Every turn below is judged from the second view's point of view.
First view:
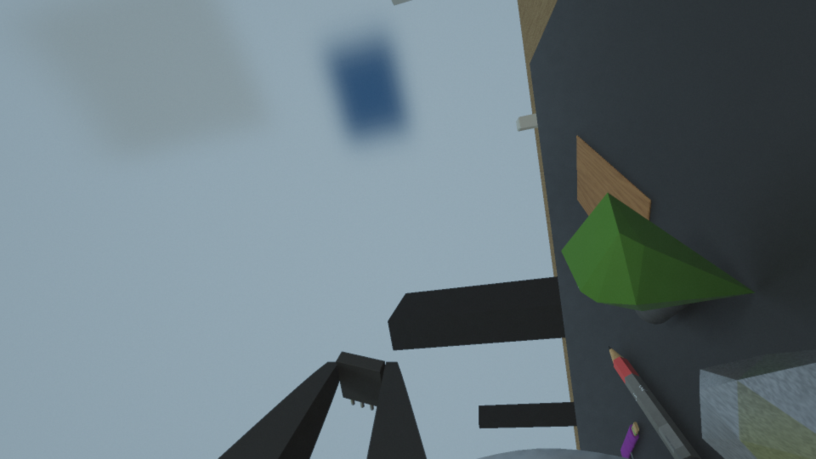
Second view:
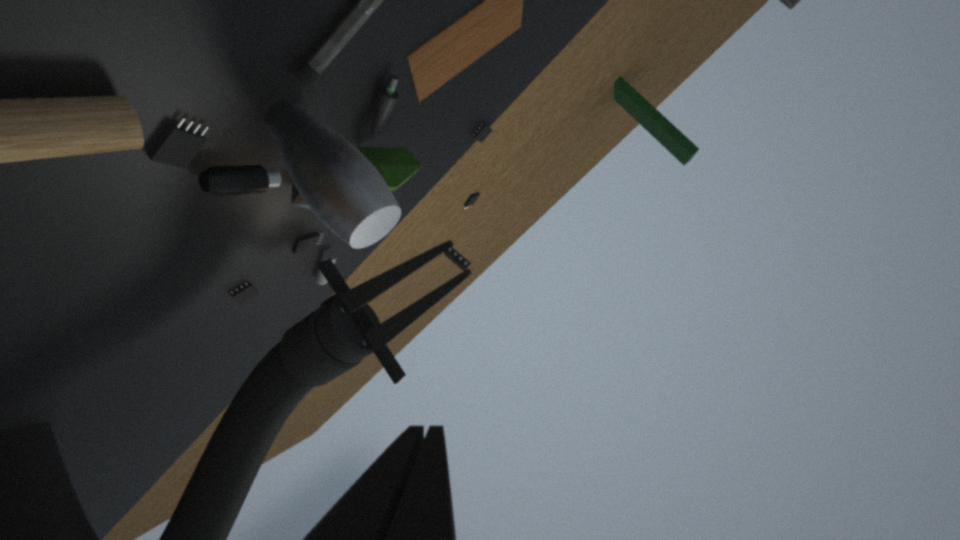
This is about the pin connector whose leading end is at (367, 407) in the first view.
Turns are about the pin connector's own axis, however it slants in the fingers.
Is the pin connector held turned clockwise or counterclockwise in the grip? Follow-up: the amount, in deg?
counterclockwise, 17 deg
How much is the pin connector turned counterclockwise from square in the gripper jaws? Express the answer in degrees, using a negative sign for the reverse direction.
17
